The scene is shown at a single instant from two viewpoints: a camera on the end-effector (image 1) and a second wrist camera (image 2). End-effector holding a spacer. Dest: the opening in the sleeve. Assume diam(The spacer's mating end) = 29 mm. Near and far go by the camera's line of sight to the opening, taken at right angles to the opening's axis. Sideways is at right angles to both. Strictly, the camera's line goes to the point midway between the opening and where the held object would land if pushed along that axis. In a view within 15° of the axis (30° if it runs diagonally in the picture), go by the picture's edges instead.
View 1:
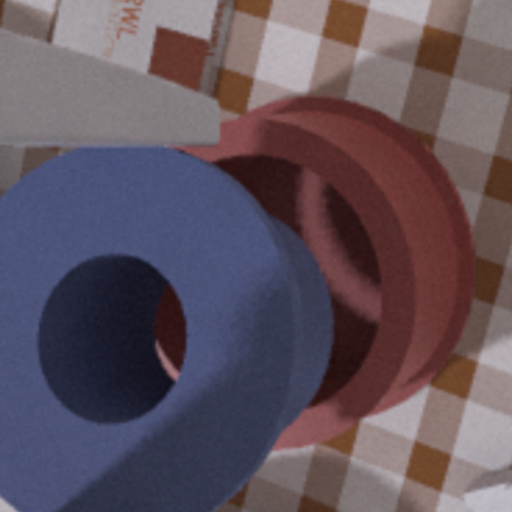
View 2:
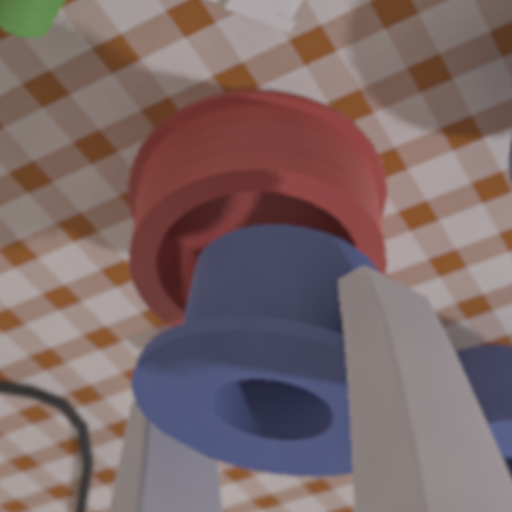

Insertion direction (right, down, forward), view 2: [0.01, -0.57, 0.82]
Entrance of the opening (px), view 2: [257, 267]
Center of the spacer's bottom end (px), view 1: [218, 327]
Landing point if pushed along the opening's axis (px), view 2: [288, 263]
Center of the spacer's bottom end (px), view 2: [289, 285]
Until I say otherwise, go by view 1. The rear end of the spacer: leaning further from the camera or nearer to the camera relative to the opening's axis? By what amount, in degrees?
Nearer, 5°
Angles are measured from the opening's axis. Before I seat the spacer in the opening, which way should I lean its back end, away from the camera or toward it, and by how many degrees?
Away from the camera, by 5 degrees.
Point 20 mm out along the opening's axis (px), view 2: [258, 374]
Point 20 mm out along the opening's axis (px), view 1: [160, 327]
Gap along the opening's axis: 0.0045 m
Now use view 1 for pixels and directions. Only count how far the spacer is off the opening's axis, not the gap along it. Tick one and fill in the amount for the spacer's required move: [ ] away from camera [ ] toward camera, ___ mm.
Toward camera, 4.2 mm
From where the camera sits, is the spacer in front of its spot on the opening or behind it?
behind
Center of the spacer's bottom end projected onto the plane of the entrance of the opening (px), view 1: [237, 317]
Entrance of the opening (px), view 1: [257, 286]
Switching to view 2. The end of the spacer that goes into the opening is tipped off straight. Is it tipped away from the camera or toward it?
toward
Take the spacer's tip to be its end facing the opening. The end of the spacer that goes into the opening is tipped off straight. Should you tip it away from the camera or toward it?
away
